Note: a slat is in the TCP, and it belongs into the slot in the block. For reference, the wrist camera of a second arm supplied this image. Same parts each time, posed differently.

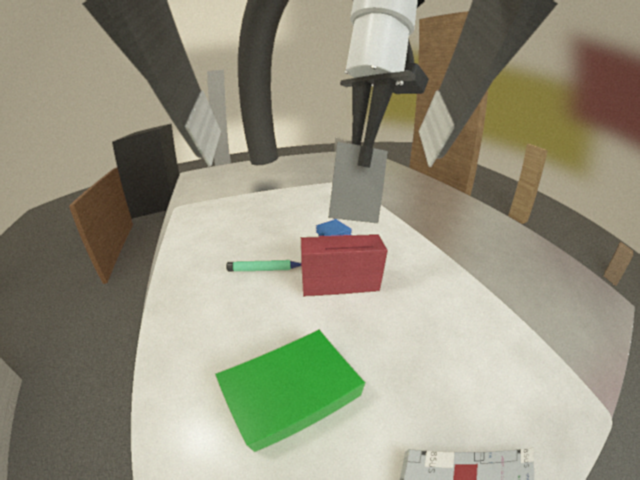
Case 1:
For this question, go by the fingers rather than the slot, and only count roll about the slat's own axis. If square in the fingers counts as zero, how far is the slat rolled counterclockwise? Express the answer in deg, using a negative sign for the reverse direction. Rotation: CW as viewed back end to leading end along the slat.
-28

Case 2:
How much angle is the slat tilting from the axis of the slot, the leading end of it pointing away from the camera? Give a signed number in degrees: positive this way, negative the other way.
-22

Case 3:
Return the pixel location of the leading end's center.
(353, 220)

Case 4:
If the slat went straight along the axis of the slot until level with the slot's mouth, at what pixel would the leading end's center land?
(351, 250)

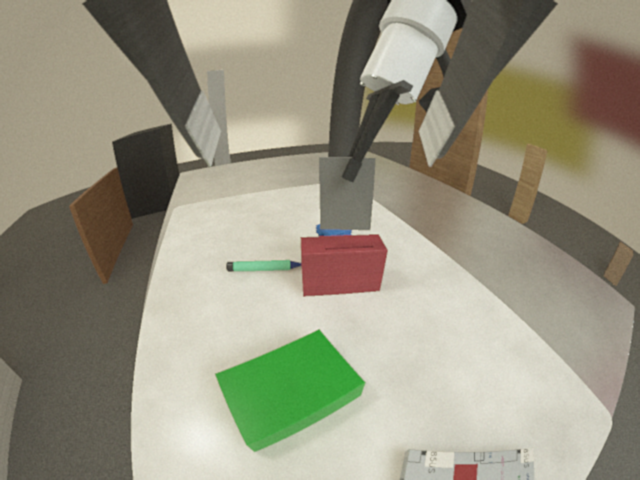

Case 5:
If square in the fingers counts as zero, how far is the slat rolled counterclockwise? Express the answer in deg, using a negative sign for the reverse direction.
-11

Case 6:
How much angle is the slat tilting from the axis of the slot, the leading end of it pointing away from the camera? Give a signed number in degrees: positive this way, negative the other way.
-1

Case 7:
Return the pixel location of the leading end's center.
(345, 229)

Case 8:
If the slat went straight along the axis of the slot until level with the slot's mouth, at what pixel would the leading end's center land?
(344, 248)

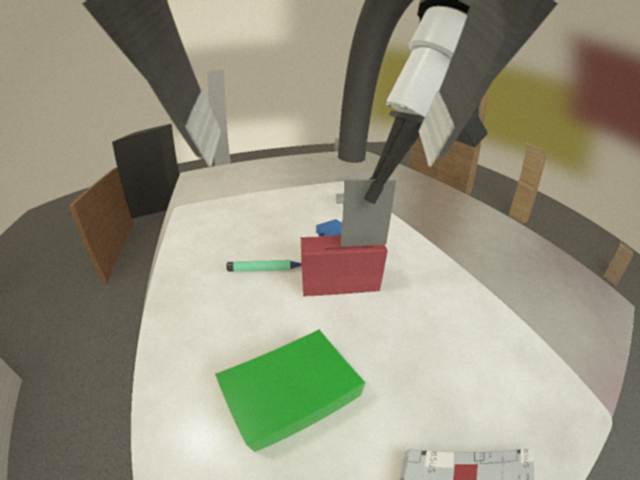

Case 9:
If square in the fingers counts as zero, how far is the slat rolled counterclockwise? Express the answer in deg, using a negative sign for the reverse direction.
0

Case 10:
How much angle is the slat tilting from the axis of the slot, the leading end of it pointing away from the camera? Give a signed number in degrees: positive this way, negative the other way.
0

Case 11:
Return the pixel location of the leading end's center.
(364, 245)

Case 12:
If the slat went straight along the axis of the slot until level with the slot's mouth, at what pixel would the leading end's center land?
(364, 245)
